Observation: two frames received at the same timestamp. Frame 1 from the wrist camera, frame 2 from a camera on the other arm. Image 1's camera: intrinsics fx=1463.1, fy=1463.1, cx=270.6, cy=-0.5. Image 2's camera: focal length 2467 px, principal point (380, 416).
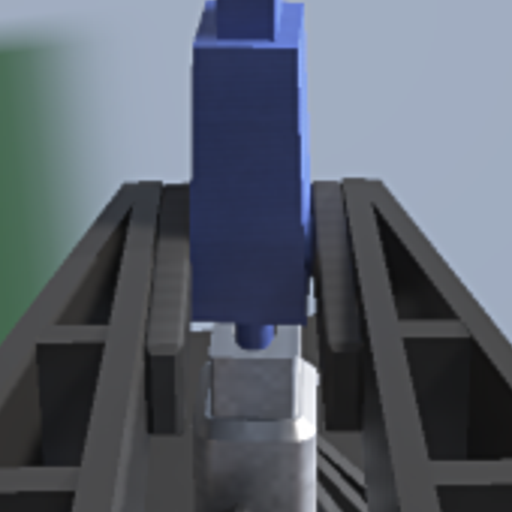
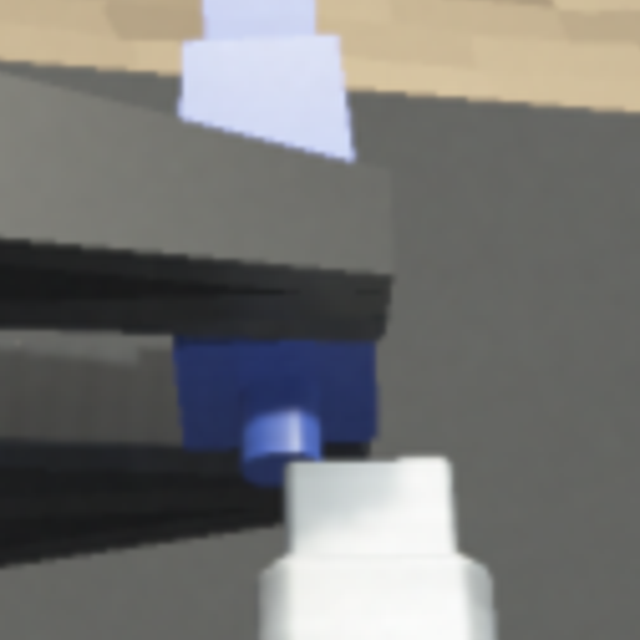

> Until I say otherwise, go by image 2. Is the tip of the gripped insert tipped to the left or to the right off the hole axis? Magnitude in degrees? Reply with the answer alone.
Right, 1 deg

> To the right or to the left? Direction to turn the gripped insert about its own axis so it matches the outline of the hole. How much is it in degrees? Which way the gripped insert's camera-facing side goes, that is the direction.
Right, 2 deg

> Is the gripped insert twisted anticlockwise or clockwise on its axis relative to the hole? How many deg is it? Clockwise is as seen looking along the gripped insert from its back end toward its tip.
Clockwise, 2 deg

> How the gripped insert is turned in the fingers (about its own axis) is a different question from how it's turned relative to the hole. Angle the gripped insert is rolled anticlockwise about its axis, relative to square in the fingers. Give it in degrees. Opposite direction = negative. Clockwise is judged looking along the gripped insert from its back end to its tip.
-5
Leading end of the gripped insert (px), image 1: (253, 336)
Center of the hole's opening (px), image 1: (255, 329)
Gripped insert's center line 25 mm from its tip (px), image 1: (250, 39)
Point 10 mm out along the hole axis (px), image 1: (254, 219)
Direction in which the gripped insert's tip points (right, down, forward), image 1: [0.01, 0.93, 0.37]
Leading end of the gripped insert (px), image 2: (281, 468)
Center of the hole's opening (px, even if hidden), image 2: (366, 502)
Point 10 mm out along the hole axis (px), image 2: (360, 342)
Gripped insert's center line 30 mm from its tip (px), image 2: (261, 37)
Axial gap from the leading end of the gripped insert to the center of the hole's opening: 0.2 cm
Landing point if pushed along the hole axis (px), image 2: (281, 502)
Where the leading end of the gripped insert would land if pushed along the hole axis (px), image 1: (254, 359)
